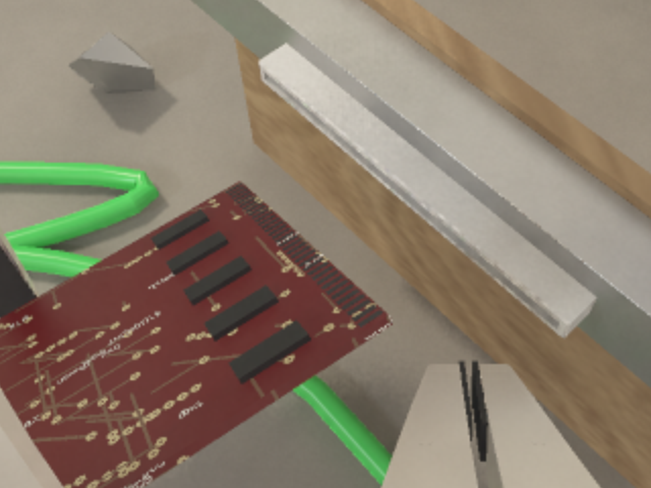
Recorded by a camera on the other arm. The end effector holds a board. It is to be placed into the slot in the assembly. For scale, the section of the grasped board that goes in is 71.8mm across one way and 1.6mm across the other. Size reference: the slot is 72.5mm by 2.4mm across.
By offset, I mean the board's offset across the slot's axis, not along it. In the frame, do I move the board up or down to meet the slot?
down

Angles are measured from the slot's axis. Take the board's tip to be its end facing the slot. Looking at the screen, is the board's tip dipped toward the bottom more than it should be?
Yes

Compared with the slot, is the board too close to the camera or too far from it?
Too far

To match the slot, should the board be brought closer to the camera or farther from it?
Closer

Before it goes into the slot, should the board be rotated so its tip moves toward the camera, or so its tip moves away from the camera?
It should be rotated so its tip moves away from the camera.
